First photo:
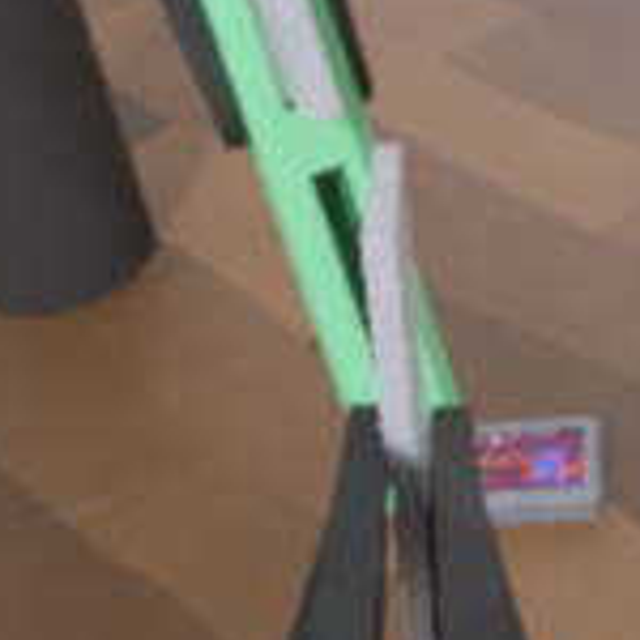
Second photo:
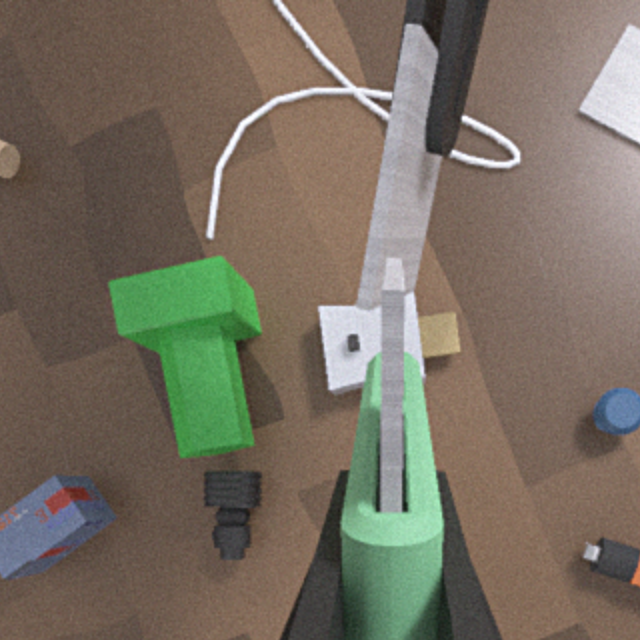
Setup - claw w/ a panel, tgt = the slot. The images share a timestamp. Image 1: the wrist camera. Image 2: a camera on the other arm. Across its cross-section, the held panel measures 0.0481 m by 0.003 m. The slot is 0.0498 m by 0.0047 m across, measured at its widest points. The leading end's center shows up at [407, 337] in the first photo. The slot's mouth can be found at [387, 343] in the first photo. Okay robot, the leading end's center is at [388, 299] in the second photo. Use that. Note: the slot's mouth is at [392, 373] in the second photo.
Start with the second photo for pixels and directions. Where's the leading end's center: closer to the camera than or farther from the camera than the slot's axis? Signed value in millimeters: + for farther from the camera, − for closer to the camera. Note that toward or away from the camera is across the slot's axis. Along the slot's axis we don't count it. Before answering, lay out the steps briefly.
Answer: The second photo: leading end at [388, 299], slot at [392, 373]
The first photo: leading end at [407, 337], slot at [387, 343]
Let g be the gap along the axis, d the offset away from the second photo's camera, and s the offset to the right in the second photo
s ≈ -1.1 mm
In the second photo it looks 17.2 mm out along the axis: 0.97 g + 0.23 d = 17.2
In the first photo it looks 0.9 mm out along the axis: 0.28 g + 0.92 d - 0.27 s = 0.9
Solving: g = 18.9 mm, d = -5.1 mm
Answer: -5.1
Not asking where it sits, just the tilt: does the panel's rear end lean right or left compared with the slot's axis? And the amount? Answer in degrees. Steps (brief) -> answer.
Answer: Leading end at [388, 299]
50 mm back along its center line: [435, 57]
If it were straight, that would be at [390, 52]
The difference has a component of 45.2 px right
At about 4.81 px/mm, that's 45.2 / 4.81 = 9.4 mm
Its rear end leans asin(9.4 / 50) = 11° that way, so its leading end points left
Answer: right, 11°
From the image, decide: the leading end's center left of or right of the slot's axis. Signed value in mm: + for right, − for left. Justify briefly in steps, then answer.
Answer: Leading end at [388, 299], slot at [392, 373]
Gap along the axis ≈ 18.8 mm
Pushed straight in, it lands at [388, 377]
Its miss has a component of 4.4 px left
Scale that way ≈ 4.03 px/mm
Offset = 4.4 / 4.03 = 1.1 mm
Answer: -1.1
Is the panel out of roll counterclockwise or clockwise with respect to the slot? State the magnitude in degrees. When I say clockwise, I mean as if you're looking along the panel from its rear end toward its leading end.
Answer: clockwise, 12°
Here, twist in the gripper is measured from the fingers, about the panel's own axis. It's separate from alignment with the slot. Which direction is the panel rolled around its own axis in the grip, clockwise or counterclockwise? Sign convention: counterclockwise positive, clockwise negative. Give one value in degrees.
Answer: 6
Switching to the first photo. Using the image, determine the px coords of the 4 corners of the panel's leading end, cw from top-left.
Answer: [375, 145], [399, 142], [437, 514], [414, 516]
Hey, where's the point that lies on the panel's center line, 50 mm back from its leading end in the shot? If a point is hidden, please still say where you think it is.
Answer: [405, 489]
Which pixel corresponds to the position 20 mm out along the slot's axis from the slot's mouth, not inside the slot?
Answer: [413, 379]
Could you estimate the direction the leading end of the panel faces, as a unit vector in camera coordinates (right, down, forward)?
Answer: [0.02, -0.34, 0.94]
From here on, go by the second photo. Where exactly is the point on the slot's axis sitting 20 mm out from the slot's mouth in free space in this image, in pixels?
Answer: [393, 291]
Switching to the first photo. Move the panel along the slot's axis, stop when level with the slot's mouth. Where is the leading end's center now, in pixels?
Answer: [383, 307]
